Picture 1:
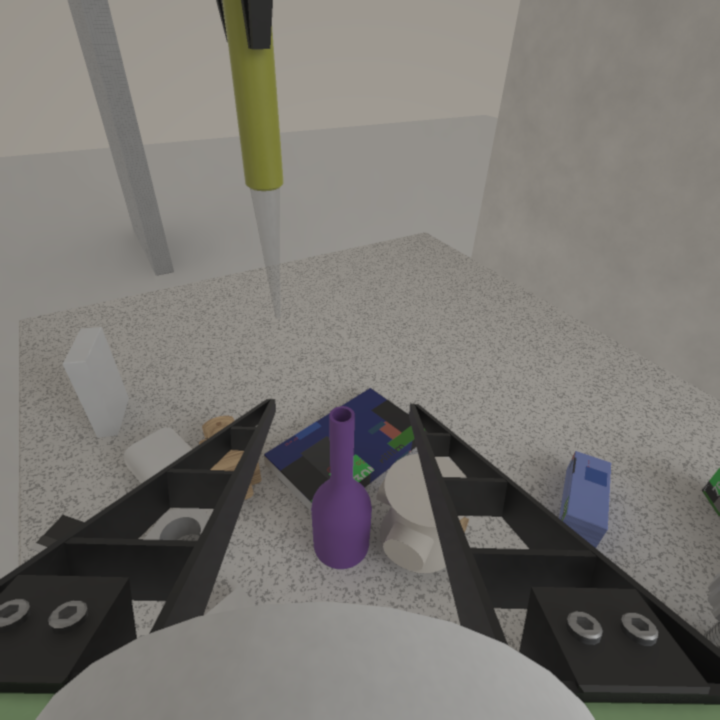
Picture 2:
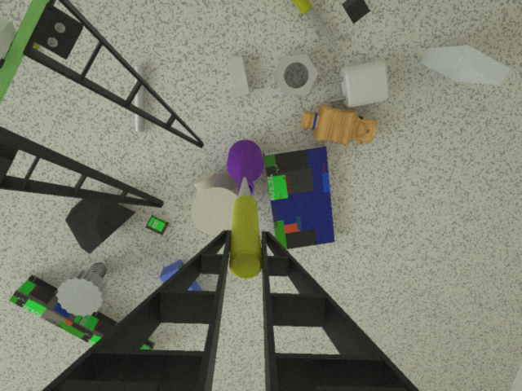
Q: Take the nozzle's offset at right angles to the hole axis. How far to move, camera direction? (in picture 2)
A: 30.6 mm away from the camera.
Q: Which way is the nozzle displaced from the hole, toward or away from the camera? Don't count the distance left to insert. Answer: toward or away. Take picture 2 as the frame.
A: toward
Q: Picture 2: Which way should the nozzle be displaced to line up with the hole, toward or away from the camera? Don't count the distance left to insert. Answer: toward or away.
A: away
